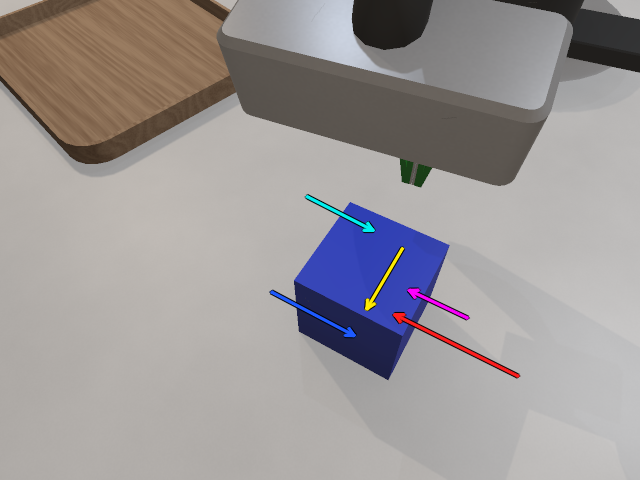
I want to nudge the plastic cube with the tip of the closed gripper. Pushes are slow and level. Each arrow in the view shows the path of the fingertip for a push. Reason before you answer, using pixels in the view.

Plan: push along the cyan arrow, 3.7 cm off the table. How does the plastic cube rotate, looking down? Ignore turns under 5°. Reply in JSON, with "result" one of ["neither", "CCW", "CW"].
Center of mass: [369, 291]
Path: [307, 196] to [372, 230]
Looking along the push, its line passes 2.0 cm left of the center of mass.
Pushing on the left turns it clockwise.
Answer: {"result": "CW"}
